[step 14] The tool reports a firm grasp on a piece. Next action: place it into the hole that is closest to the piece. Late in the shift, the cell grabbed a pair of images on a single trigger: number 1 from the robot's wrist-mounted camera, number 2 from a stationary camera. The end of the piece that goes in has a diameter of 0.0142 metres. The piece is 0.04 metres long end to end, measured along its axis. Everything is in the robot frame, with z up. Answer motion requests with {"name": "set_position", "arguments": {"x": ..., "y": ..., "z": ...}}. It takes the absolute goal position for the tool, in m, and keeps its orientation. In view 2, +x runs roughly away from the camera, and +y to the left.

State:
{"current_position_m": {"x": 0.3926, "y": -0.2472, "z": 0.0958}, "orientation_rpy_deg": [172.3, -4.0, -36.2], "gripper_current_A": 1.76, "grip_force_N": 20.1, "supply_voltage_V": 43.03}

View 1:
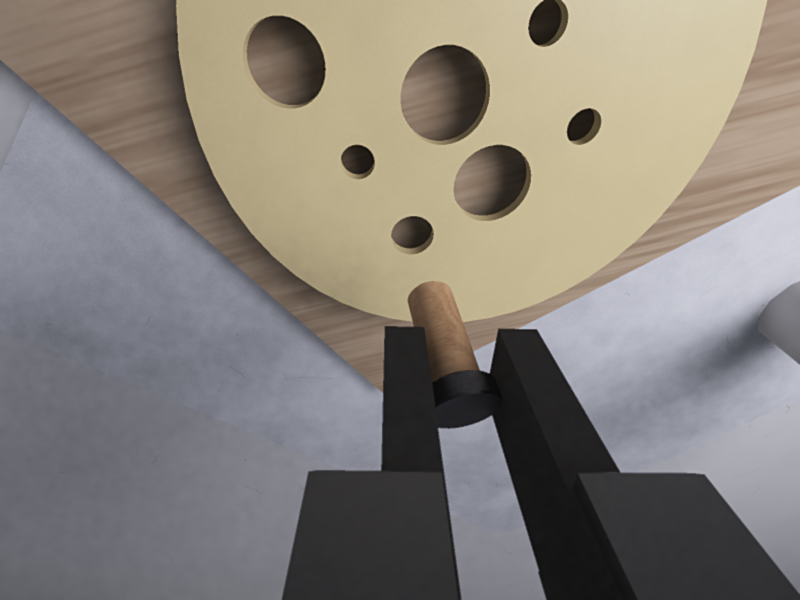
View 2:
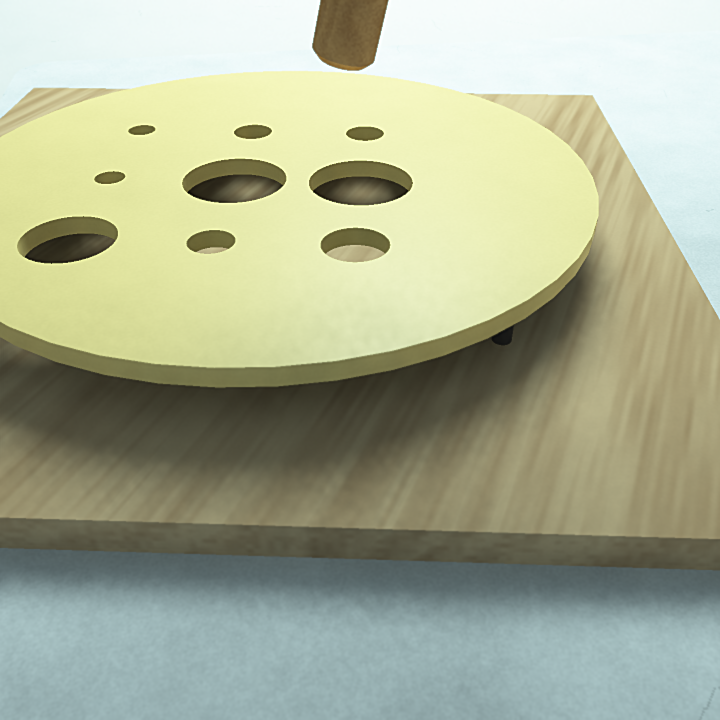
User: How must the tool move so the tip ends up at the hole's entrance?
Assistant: {"name": "set_position", "arguments": {"x": 0.3905, "y": -0.2502, "z": 0.0510}}
